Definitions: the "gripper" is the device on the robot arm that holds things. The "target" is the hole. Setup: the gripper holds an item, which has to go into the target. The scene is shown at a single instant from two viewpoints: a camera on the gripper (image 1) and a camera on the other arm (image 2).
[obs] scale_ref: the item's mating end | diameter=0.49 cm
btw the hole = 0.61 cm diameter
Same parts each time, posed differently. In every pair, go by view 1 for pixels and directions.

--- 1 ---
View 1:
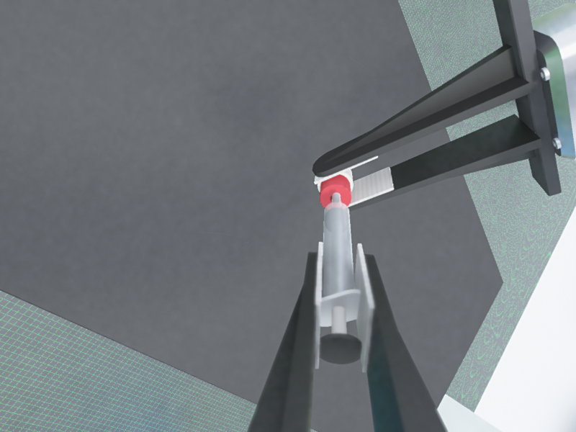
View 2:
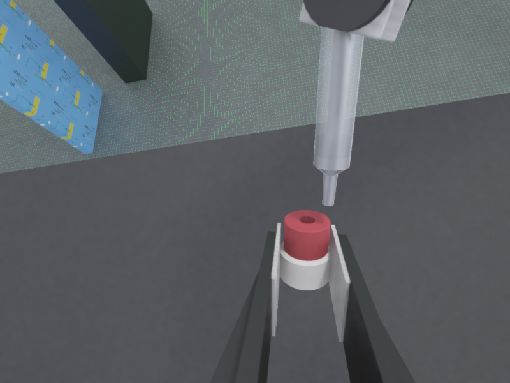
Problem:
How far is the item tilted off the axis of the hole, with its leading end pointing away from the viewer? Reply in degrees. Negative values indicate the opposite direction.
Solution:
0
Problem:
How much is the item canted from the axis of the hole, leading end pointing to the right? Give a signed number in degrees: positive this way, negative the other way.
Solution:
0
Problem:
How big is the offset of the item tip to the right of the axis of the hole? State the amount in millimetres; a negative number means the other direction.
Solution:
0.4
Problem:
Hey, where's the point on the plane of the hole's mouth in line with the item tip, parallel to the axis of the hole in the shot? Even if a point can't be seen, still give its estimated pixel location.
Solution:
(336, 186)

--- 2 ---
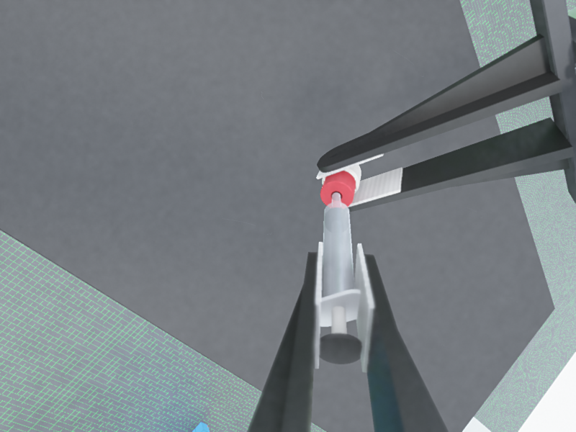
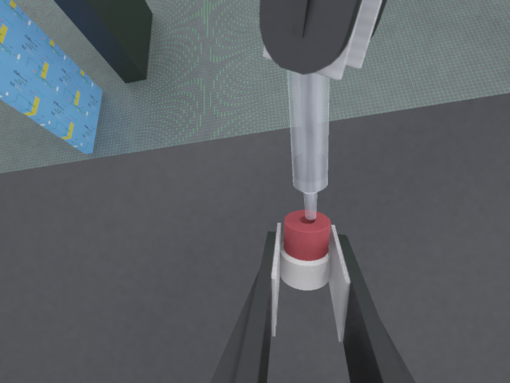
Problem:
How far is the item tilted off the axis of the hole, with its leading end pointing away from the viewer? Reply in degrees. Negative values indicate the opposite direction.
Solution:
2
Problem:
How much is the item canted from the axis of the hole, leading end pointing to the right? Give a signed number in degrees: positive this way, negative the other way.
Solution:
-9
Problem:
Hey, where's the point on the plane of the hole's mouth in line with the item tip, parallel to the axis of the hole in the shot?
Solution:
(336, 193)

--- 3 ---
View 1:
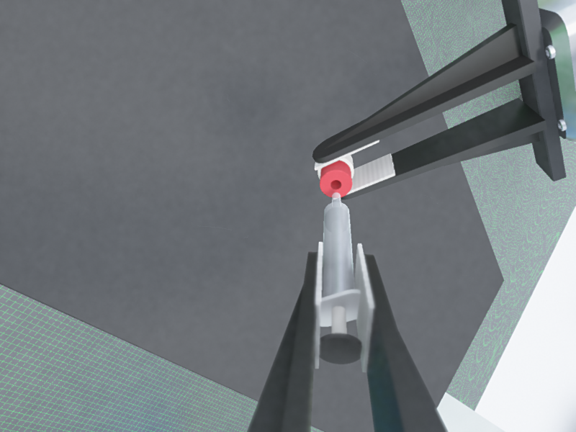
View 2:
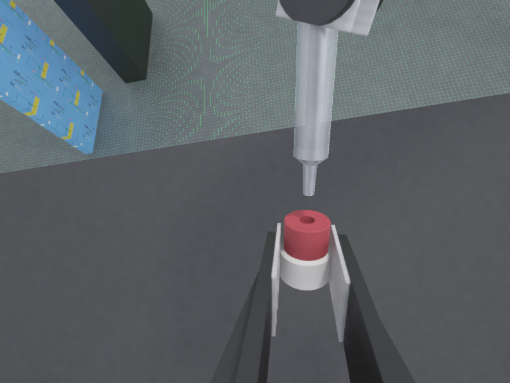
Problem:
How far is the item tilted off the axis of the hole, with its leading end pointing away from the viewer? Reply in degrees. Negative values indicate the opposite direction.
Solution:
0
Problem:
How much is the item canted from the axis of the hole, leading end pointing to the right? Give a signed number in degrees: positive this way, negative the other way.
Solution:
0
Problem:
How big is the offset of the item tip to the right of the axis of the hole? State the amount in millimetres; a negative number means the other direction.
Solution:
0.0
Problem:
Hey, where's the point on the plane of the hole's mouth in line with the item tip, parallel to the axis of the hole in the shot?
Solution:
(336, 184)

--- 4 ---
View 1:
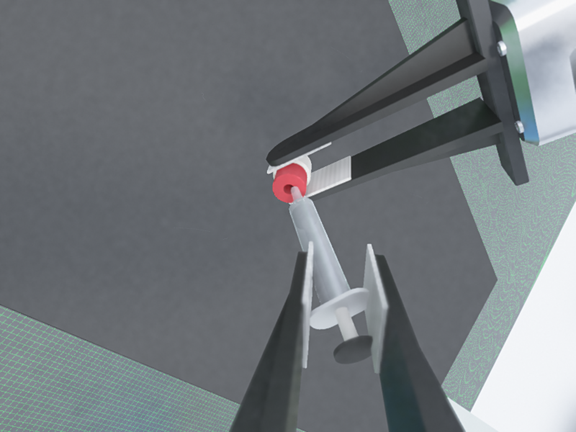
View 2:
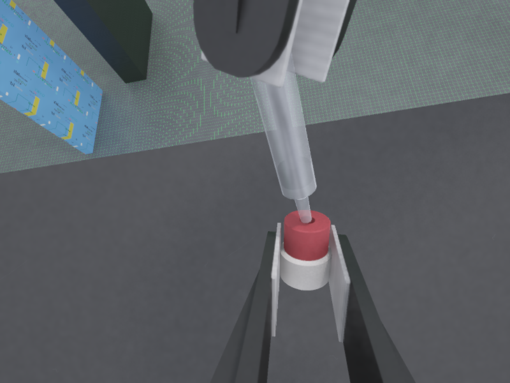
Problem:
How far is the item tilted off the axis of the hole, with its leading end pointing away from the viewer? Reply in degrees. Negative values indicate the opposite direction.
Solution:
-1
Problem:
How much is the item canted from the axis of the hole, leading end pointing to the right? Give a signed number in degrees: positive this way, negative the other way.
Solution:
-18
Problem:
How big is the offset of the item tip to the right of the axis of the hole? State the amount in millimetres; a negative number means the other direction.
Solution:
2.8
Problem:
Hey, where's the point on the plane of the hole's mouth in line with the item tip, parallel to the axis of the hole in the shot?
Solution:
(294, 187)

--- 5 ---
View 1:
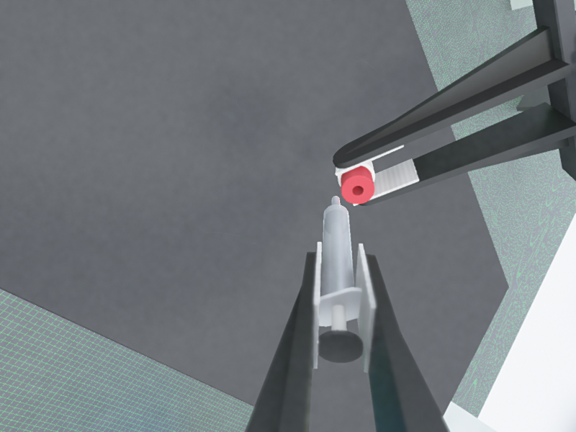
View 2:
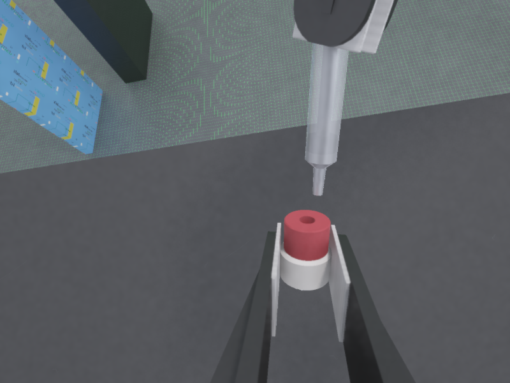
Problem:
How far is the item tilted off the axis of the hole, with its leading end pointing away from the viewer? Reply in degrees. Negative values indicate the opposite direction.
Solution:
1
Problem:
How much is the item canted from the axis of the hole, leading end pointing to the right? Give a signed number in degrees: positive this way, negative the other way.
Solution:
0
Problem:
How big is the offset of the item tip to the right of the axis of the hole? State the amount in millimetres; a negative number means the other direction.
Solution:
-11.8
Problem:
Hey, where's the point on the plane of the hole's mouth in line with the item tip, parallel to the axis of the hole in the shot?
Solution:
(335, 192)
